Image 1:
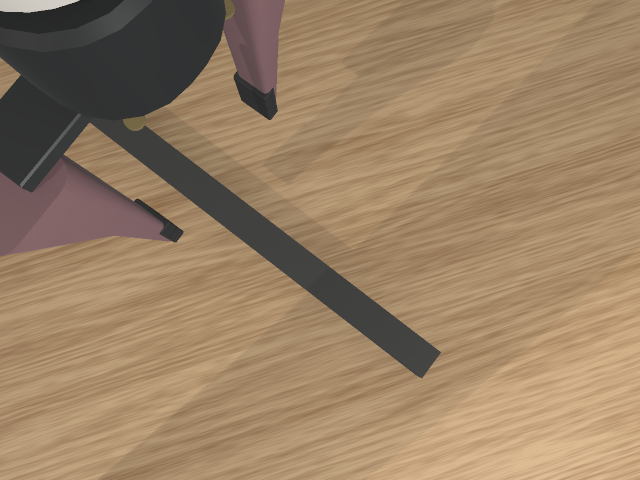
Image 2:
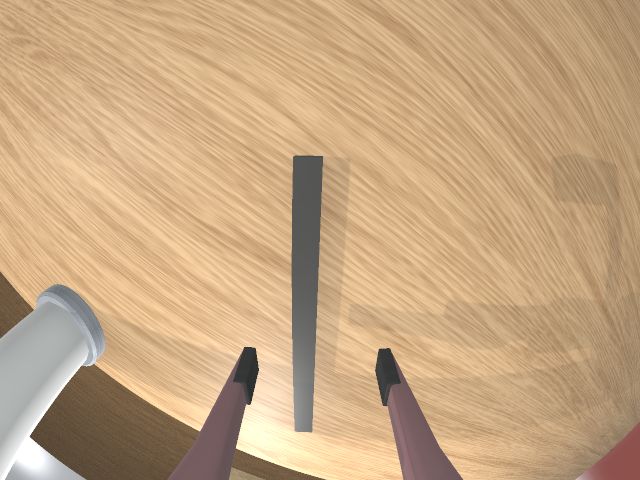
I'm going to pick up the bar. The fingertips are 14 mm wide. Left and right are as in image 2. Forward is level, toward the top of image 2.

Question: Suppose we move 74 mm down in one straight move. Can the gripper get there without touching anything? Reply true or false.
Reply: false
